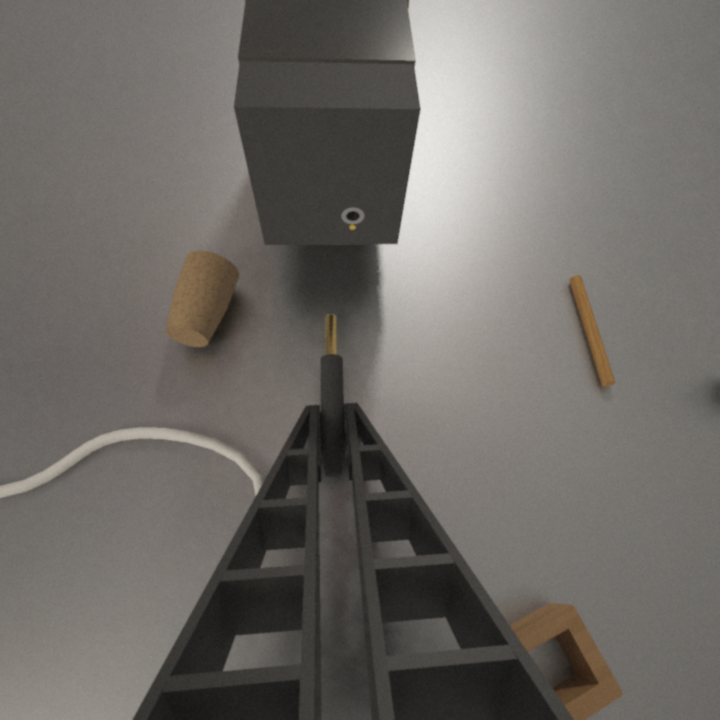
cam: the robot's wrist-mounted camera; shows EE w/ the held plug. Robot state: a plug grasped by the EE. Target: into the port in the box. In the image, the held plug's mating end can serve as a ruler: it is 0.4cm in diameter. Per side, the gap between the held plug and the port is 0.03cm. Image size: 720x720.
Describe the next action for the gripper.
Move the plug 9 mm to the right and 28 mm nearer to the camera. Then slide it straight in.

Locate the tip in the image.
[330, 315]

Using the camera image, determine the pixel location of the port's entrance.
[352, 216]

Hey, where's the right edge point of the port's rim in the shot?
[359, 215]

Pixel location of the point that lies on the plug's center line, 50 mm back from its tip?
[332, 447]

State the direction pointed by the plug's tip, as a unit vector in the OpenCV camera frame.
[-0.04, -0.90, 0.44]

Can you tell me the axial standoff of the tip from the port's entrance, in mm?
22 mm

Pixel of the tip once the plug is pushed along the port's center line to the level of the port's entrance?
[330, 268]
